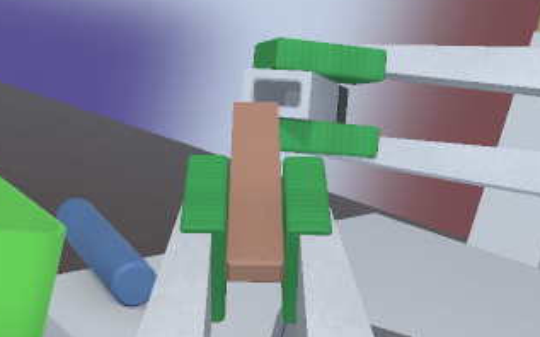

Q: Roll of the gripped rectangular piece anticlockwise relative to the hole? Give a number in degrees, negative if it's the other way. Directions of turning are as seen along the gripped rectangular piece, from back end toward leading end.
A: 0
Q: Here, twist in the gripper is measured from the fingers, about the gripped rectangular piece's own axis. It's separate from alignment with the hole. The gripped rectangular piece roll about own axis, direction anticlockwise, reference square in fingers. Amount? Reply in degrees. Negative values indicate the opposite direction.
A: 0
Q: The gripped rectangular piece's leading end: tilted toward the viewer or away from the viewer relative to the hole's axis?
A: away
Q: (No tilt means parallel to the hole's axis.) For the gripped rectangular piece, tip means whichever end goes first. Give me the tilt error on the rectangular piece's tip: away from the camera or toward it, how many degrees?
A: Away from the camera, 23°
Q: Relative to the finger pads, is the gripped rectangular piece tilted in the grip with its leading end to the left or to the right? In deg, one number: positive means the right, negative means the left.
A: 0
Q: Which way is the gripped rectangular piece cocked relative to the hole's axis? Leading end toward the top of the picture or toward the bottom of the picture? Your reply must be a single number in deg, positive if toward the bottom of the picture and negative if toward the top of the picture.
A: -22
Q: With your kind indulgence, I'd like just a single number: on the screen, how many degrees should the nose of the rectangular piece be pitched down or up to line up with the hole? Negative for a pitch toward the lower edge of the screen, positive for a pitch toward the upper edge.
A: -22°
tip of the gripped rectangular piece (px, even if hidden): (255, 110)
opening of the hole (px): (275, 93)
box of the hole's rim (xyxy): [251, 79, 300, 107]
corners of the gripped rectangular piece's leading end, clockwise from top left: (235, 102), (276, 103), (275, 118), (235, 117)
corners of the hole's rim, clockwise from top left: (253, 79), (300, 81), (298, 107), (251, 104)
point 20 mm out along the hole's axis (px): (247, 83)
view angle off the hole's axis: 15°
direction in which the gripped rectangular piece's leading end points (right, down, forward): [0.03, -0.53, 0.85]
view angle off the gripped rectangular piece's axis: 23°
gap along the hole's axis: 1.23 cm
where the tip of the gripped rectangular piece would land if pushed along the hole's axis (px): (272, 114)
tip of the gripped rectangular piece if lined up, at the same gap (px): (258, 87)
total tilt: 31°
